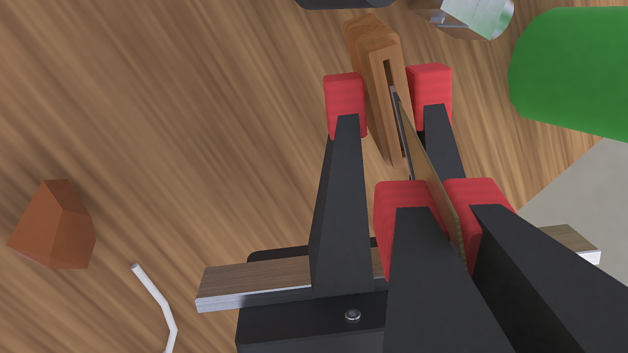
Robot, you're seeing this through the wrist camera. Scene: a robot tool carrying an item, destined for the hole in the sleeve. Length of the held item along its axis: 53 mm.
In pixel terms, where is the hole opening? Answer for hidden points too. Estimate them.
x=396, y=111

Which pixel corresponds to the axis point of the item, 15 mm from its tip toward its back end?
x=415, y=163

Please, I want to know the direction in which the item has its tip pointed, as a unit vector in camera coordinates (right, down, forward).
[-0.03, -0.54, 0.84]

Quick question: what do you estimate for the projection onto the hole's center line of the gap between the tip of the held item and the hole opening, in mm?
4.3 mm

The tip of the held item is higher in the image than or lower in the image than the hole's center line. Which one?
Lower

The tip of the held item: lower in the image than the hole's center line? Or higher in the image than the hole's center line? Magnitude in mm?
Lower, 4.8 mm

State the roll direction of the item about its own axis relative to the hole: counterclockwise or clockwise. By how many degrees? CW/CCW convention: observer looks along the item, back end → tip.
Counterclockwise, 2°

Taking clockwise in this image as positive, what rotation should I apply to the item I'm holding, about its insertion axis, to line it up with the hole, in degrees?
+2°

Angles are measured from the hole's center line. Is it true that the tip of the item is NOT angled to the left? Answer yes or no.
yes

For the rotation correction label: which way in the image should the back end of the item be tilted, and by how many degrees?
Right, 4°

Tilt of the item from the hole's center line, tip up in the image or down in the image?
Up

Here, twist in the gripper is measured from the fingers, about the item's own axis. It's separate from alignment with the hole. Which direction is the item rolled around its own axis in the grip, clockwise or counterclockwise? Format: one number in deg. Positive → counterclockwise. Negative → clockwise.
16
